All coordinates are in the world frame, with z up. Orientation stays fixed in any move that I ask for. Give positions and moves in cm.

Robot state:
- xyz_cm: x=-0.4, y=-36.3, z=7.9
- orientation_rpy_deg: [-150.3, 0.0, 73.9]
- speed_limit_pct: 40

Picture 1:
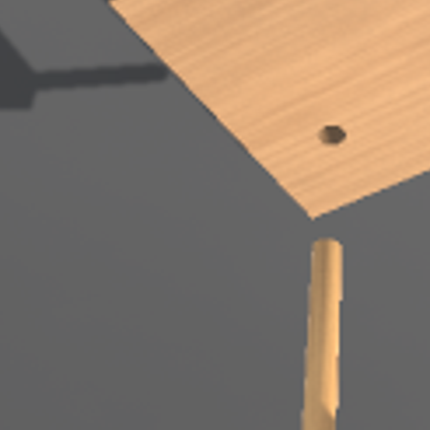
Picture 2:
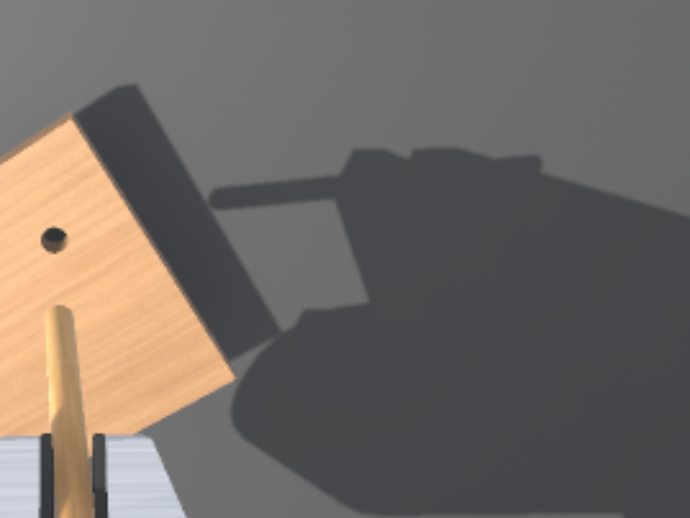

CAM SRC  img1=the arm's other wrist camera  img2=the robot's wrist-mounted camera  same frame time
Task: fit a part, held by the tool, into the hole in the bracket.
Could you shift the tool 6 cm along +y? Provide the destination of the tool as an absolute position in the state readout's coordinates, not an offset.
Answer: x=-0.4, y=-30.3, z=7.9
